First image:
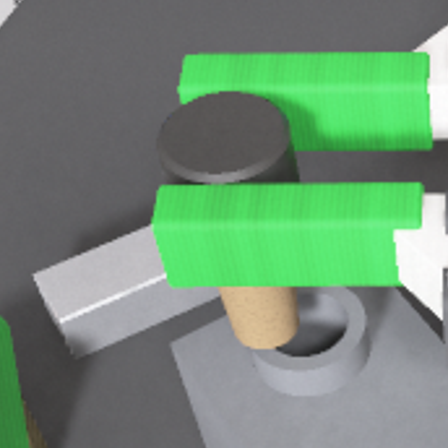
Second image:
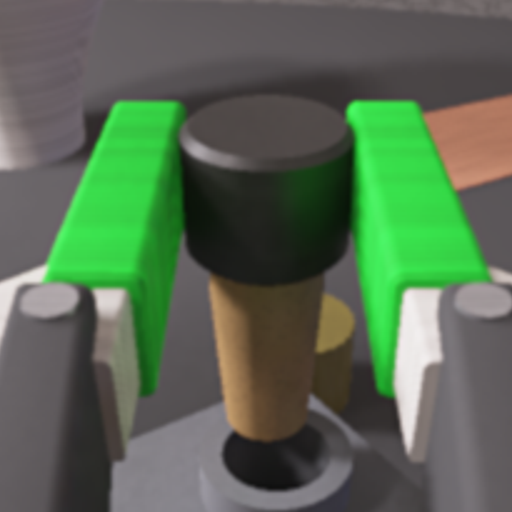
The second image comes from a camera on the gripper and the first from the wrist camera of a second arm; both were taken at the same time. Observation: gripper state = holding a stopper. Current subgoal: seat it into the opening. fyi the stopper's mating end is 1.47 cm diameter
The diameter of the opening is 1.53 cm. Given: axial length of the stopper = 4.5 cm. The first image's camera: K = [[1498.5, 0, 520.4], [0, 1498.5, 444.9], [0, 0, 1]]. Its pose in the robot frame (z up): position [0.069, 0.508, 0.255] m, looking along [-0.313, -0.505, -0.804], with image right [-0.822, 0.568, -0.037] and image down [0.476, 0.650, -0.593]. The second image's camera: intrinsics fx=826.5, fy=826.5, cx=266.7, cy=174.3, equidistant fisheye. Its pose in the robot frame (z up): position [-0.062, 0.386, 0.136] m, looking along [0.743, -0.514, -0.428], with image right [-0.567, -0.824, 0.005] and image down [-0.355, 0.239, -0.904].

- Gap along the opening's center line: 1.8 mm
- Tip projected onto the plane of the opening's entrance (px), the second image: (267, 421)
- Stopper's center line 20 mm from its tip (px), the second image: (267, 300)
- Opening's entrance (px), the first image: (305, 324)
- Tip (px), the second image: (267, 412)
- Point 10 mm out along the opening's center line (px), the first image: (297, 286)
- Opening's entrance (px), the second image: (276, 452)
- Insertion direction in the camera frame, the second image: [-0.01, 0.90, 0.43]
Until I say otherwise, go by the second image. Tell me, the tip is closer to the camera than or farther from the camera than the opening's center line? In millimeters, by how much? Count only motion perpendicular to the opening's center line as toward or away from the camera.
6.7 mm farther
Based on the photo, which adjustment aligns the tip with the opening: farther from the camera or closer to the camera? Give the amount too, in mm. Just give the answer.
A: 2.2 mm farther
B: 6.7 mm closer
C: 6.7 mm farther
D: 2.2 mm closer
B
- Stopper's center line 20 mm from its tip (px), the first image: (248, 245)
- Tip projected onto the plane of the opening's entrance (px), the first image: (268, 330)
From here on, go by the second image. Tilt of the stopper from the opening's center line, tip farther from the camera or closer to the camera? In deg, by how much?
1° farther
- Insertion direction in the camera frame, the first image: [0.04, 0.59, 0.80]
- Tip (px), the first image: (266, 324)
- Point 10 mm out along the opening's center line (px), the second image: (276, 399)
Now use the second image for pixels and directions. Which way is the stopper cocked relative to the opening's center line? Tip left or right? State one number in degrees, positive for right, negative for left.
0
